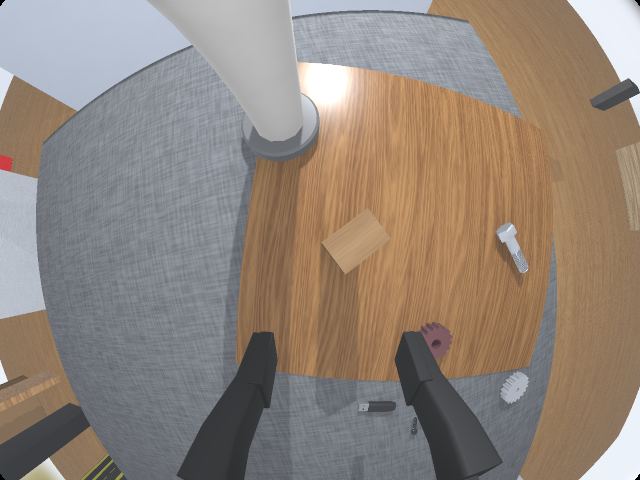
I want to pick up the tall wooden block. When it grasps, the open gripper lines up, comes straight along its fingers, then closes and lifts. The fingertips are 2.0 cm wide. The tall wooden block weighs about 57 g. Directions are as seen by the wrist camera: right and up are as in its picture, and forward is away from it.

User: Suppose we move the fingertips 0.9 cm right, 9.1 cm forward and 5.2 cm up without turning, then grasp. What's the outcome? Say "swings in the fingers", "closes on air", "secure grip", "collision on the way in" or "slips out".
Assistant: secure grip

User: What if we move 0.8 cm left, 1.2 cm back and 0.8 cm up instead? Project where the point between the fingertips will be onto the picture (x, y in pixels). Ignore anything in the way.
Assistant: (322, 345)

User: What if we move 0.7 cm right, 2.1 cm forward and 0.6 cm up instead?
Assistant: (348, 324)
